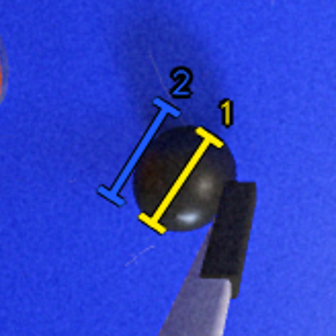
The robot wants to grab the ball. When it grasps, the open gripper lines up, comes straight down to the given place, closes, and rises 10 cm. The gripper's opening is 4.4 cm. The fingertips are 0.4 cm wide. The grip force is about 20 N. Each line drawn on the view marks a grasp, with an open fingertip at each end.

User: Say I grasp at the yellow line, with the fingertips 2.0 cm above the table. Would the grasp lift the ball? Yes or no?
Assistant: Yes
